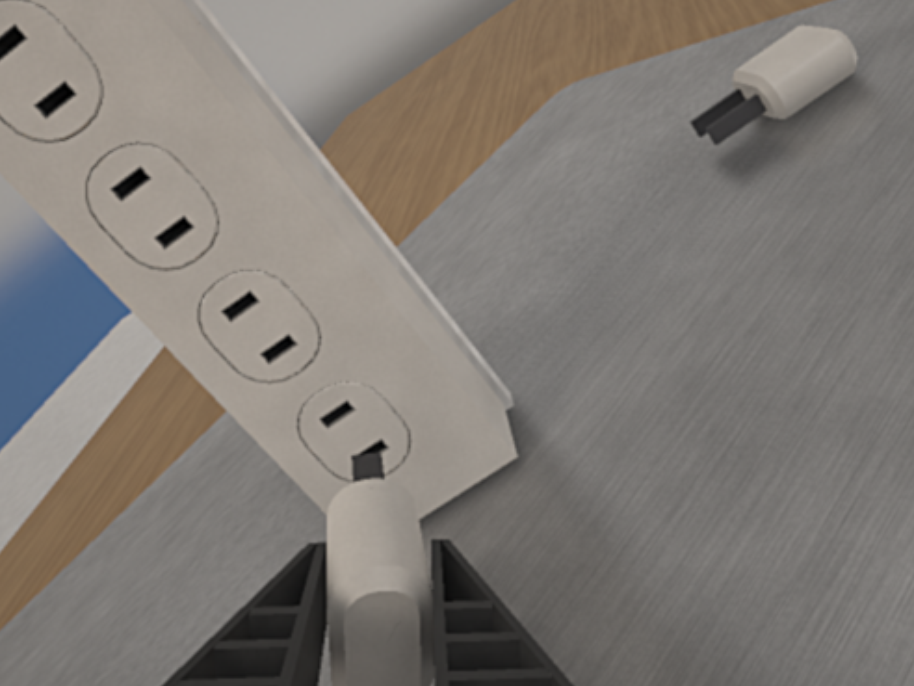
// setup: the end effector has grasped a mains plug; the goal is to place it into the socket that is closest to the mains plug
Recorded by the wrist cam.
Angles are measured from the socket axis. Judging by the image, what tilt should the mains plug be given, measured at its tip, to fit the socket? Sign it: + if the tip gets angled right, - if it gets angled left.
4°

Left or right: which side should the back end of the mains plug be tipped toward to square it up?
Left

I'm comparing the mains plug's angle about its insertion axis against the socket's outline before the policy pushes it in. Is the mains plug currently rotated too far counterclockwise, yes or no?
No.

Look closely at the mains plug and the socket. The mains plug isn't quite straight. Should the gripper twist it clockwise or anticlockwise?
anticlockwise

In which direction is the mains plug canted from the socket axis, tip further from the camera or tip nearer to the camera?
further

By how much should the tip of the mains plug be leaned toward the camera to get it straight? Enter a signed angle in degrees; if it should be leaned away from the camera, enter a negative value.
3°

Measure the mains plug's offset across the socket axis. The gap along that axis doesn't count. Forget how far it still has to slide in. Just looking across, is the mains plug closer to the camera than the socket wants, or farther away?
farther away

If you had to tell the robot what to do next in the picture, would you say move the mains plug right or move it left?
I'd say move it left.
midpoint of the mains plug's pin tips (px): (367, 482)
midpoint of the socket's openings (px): (354, 433)
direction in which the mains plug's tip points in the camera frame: [-0.14, -0.29, 0.95]
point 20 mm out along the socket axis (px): (350, 488)
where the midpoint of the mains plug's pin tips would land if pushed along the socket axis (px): (369, 443)
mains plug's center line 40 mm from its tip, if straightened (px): (361, 631)
